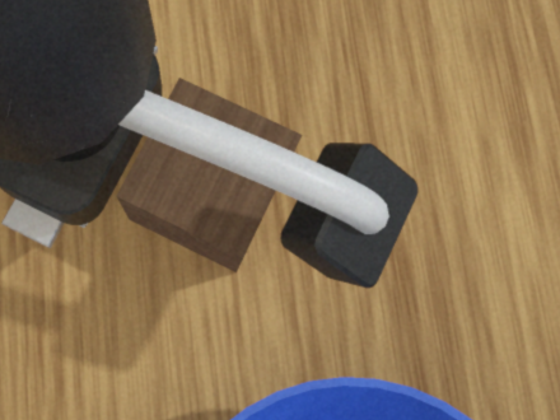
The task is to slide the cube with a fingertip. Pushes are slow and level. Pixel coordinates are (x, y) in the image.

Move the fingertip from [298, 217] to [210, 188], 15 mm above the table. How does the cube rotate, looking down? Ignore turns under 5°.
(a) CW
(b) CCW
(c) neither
c
